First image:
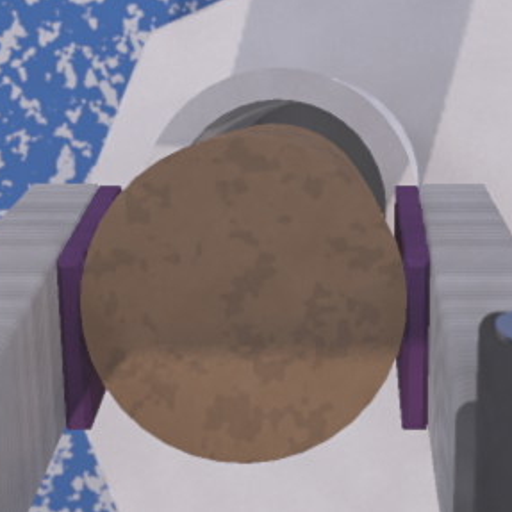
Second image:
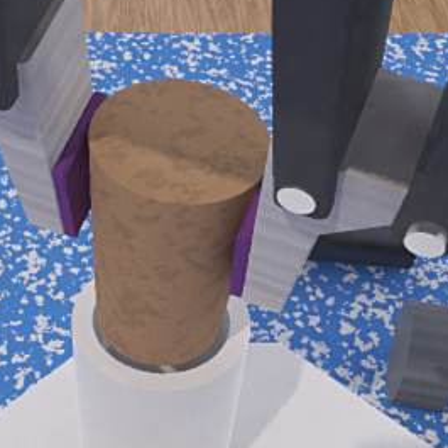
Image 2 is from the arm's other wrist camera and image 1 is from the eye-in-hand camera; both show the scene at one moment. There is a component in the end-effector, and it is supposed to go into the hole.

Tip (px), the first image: (274, 222)
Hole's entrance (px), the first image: (277, 207)
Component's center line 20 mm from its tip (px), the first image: (261, 253)
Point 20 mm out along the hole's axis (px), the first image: (253, 225)
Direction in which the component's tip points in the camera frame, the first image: [0.00, 0.01, 1.00]
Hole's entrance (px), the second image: (161, 319)
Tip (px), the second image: (159, 313)
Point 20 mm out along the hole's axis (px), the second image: (166, 237)
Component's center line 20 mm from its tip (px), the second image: (168, 236)
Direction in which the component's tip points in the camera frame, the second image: [-0.09, 0.55, 0.83]
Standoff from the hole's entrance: 2.8 mm
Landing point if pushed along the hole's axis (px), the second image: (158, 324)
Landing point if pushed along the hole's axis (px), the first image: (277, 219)
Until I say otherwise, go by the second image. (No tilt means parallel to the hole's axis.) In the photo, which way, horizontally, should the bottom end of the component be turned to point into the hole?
Right
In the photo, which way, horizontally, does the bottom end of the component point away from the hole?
Left
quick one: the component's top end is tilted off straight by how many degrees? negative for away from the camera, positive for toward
+4.2°
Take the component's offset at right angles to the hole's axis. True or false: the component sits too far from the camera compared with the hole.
False
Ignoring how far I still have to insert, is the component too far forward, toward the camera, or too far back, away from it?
It's too far forward.
